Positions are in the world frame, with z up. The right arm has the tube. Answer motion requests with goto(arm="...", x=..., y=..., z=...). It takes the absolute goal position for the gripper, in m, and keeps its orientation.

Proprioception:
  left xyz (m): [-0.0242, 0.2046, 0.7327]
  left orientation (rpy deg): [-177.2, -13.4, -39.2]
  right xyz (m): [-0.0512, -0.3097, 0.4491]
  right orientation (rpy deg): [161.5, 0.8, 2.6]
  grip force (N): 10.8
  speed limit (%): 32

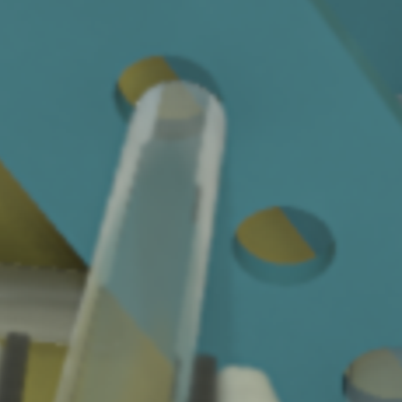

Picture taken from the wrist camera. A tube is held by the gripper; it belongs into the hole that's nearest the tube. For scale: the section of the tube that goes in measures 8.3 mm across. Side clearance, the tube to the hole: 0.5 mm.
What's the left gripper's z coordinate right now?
0.7327
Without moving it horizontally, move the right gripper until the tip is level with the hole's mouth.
goto(arm="right", x=-0.0512, y=-0.3097, z=0.4476)
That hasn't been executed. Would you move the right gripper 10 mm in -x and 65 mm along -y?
goto(arm="right", x=-0.0612, y=-0.3747, z=0.4491)
